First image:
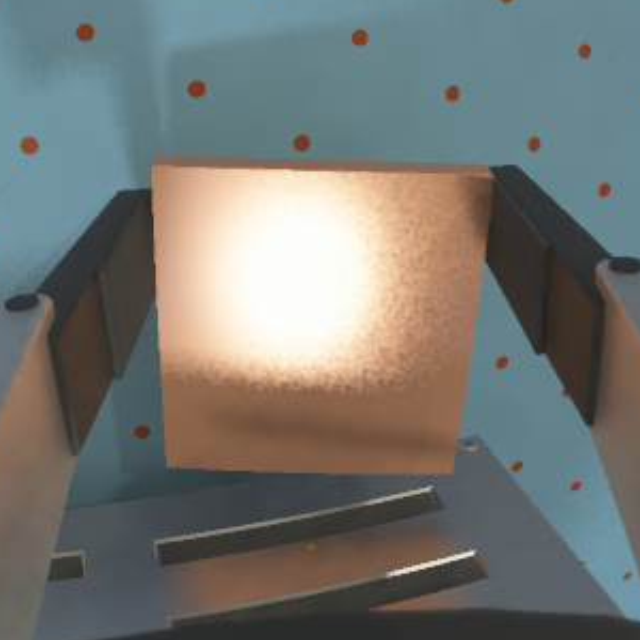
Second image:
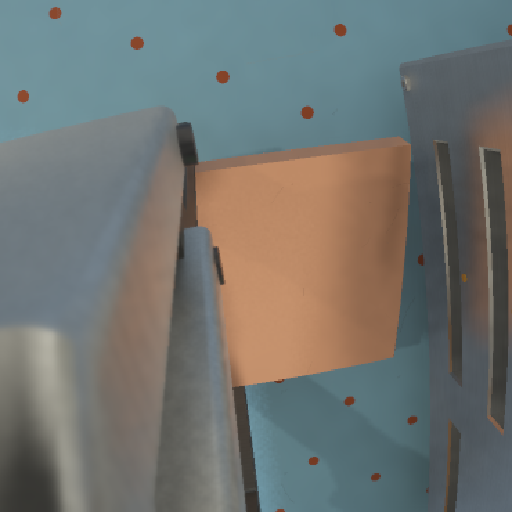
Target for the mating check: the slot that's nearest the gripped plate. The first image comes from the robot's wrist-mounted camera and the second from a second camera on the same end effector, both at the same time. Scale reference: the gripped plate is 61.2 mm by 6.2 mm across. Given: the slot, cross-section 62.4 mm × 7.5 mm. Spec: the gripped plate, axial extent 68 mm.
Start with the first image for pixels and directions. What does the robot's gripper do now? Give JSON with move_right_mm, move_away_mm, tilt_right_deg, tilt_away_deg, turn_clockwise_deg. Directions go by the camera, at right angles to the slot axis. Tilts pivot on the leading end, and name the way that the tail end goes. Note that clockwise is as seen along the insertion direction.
{"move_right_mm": -2.3, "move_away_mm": -7.4, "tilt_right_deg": -4, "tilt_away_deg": 3, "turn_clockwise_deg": -15}
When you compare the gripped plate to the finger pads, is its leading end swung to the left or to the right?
left
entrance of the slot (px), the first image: [302, 527]
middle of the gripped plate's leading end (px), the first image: [309, 464]
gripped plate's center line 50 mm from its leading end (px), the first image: [320, 254]
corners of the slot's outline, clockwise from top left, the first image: [156, 541], [430, 488], [443, 507], [160, 564]
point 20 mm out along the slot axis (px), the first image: [298, 453]
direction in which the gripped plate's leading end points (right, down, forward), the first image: [-0.01, 0.93, 0.36]
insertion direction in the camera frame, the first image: [0.06, 0.95, 0.31]
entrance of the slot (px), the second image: [452, 269]
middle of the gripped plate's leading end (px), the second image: [399, 256]
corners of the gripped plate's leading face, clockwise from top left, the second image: [399, 136], [411, 144], [394, 357], [386, 343]
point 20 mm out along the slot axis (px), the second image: [377, 286]
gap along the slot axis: 12 mm
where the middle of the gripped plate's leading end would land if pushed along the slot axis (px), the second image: [440, 247]
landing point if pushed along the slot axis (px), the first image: [311, 505]
